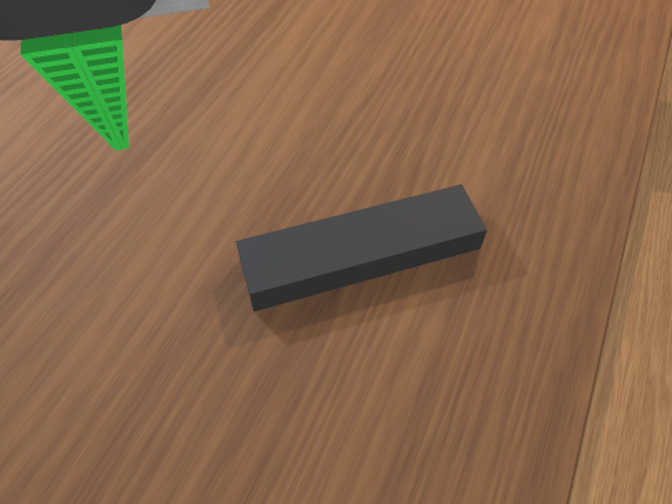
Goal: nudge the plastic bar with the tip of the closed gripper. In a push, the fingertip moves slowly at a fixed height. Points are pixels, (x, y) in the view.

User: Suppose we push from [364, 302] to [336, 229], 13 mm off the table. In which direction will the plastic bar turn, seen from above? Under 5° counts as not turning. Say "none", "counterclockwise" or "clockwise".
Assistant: clockwise
